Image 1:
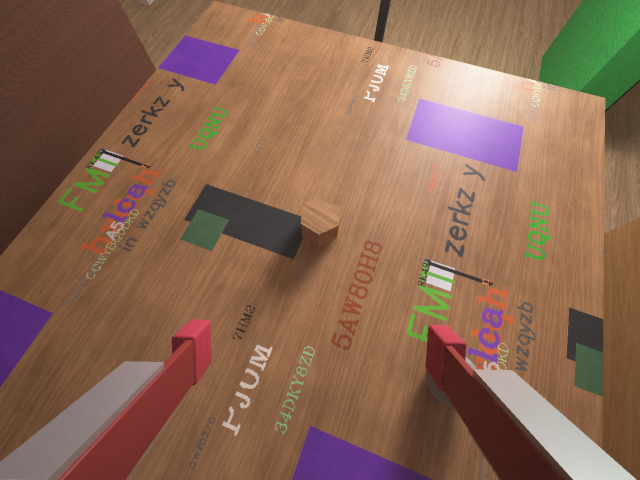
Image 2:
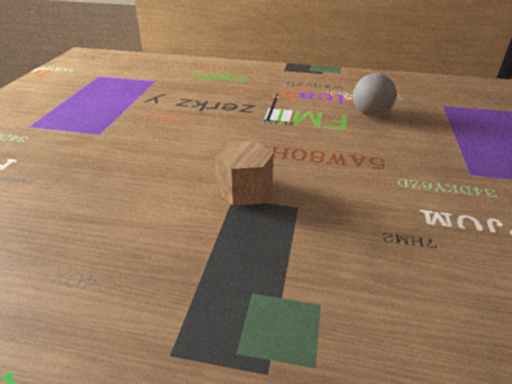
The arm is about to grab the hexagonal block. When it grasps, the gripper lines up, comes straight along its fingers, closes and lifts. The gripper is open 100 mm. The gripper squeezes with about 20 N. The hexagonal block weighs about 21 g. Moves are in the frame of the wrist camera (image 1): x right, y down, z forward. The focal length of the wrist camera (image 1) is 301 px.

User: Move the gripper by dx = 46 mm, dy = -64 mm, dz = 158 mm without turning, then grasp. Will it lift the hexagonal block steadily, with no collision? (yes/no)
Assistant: no
